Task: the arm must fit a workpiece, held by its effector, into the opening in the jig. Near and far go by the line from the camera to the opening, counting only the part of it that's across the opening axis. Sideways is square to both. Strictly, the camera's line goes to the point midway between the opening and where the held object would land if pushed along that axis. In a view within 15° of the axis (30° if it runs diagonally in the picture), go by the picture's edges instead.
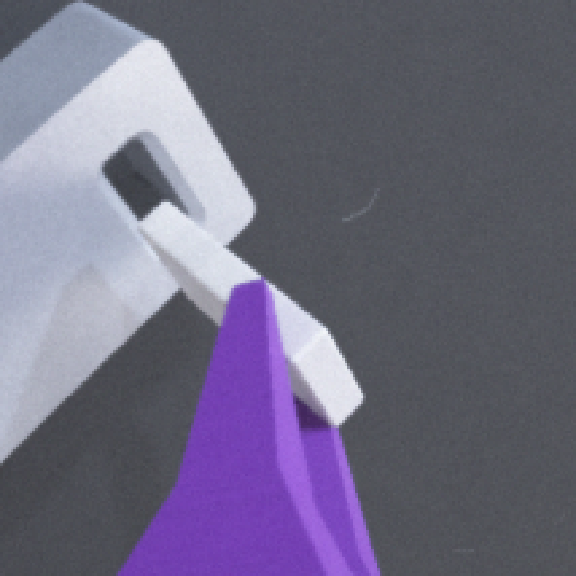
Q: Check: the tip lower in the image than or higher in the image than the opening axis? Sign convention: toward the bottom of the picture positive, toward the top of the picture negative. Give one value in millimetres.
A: 4
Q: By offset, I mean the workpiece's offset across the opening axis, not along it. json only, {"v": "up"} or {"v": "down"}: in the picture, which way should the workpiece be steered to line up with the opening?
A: {"v": "up"}
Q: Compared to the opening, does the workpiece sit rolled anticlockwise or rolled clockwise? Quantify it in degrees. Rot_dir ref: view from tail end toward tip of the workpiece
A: 1 degree clockwise
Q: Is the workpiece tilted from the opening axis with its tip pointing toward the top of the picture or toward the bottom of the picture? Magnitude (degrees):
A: 0 degrees
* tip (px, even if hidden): x=176, y=250
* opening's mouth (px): x=154, y=198
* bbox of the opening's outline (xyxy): [104, 138, 199, 253]
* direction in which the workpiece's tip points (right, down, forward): [-0.65, -0.50, 0.57]
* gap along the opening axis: 10 mm
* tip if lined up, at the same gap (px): x=188, y=227
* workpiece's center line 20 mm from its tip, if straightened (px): x=257, y=320
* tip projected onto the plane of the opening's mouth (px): x=142, y=220
